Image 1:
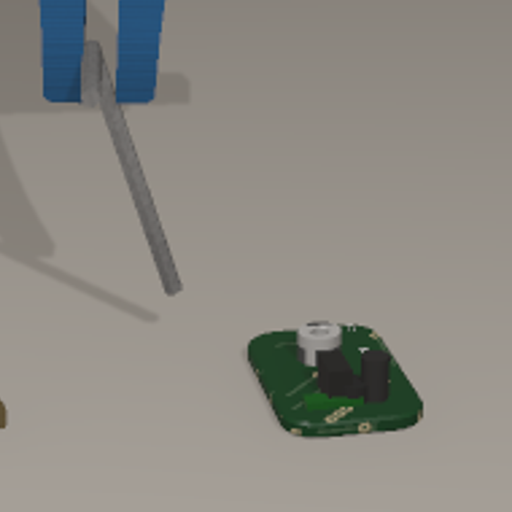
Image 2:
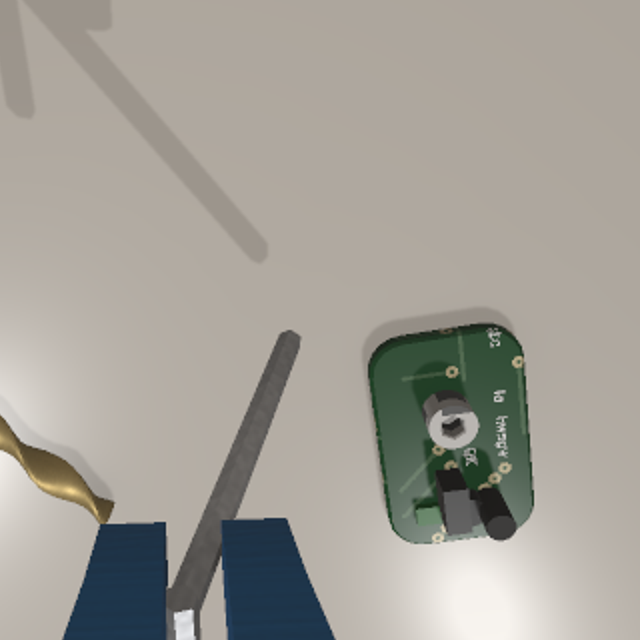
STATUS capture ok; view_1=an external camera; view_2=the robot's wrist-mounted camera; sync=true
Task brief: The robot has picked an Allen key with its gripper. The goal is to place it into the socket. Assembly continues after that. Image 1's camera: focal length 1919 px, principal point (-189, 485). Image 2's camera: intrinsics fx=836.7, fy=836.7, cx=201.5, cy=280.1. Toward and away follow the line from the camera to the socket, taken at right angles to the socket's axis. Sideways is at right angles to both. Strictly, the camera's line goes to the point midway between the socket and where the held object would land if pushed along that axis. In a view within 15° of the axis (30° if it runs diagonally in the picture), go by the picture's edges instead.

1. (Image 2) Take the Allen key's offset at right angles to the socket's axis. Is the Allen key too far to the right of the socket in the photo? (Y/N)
N
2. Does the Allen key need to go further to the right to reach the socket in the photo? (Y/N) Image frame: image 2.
Y
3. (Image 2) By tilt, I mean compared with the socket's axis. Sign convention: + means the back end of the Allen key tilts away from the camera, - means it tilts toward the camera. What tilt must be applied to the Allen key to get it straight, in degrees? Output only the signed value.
-3
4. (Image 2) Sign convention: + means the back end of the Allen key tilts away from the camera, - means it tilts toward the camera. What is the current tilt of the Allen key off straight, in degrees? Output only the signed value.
+3
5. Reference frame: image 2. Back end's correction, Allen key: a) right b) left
a
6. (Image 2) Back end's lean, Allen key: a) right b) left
b
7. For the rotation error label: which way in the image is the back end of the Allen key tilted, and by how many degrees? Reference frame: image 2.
Left, 17°
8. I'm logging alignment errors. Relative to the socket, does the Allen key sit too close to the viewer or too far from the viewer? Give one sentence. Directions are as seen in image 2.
It sits too close to the viewer.
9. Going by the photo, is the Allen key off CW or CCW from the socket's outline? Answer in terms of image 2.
It's off 9° CW.
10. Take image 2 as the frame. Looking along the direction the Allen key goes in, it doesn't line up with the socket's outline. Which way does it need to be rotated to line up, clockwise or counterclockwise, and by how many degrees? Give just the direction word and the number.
counterclockwise 9
